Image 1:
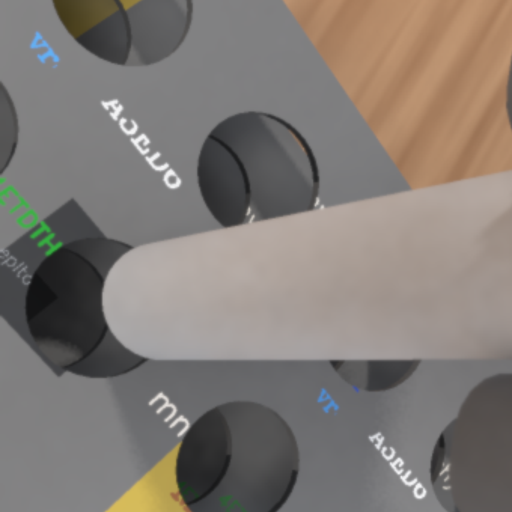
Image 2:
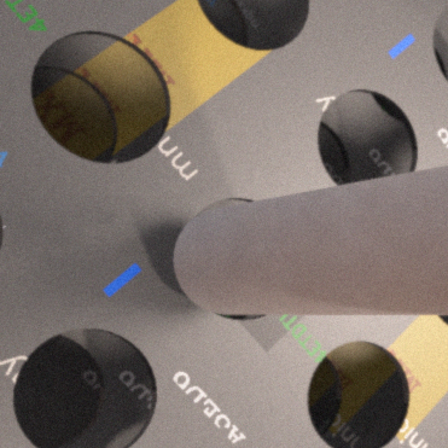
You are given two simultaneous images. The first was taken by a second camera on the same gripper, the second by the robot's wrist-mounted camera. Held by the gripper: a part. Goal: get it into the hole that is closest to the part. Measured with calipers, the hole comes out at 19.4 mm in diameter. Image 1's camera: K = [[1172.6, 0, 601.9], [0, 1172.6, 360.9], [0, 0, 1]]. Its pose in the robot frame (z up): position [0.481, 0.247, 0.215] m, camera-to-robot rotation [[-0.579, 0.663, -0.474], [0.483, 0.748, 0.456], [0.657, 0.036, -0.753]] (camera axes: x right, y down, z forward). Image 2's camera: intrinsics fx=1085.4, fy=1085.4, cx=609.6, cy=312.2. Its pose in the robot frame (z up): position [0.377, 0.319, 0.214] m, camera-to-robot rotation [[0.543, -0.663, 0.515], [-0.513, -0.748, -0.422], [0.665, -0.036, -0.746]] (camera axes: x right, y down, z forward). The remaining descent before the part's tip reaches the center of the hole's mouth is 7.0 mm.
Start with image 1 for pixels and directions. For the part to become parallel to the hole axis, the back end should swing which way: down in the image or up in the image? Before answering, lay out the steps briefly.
Tip at (159, 301)
50 mm back along its center line: (340, 283)
If it were straight, that would be at (338, 300)
The difference has a component of 17.1 px up in the image
At about 9.57 px/mm, that's 17.1 / 9.57 = 1.8 mm
Its back end leans asin(1.8 / 50) = 2° that way, so its tip points down in the image
=> down
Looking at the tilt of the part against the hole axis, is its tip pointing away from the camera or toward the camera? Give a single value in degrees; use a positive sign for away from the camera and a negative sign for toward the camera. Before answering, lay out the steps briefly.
Tip at (159, 301)
50 mm back along its center line: (340, 283)
If it were straight, that would be at (338, 300)
The difference has a component of 2.8 px away from the camera
At about 8.61 px/mm, that's 2.8 / 8.61 = 0.3 mm
Its back end leans asin(0.3 / 50) = 0° that way
=> 0
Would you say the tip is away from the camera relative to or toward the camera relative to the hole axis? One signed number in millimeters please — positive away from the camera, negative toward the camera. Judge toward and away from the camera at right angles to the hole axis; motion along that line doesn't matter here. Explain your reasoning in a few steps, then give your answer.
Image 1: tip at (159, 301), hole at (100, 308)
Image 2: tip at (225, 261), hole at (241, 259)
Let g be the gap along the axis, d the offset away from image 1's camera, and s the offset downward in image 1
s ≈ -0.9 mm
In image 1 it looks 7.5 mm out along the axis: 0.31 g + 0.95 d + 0.01 s = 7.5
In image 2 it looks -2.4 mm out along the axis: 0.4 g - 0.9 d + 0.15 s = -2.4
Solving: g = 7.0 mm, d = 5.6 mm
=> +5.6
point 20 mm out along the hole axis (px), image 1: (154, 308)
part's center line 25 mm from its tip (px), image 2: (299, 254)
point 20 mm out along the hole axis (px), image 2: (298, 249)
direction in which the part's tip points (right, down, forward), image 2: [-0.66, 0.00, 0.75]
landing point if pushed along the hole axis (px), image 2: (206, 264)
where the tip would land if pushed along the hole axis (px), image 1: (141, 301)
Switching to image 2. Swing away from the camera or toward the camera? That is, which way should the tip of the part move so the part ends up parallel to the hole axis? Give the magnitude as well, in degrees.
1 deg toward
